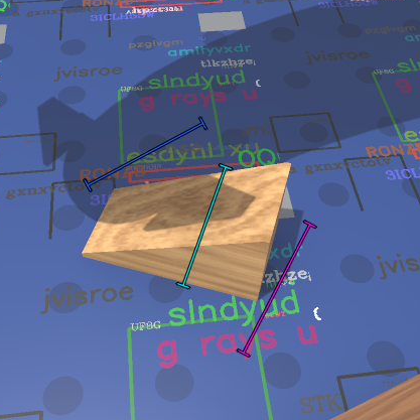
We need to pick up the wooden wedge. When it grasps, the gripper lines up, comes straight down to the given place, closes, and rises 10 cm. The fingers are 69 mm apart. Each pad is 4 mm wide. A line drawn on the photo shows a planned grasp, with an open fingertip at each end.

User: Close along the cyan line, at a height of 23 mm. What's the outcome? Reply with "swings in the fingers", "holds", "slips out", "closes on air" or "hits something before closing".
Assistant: holds
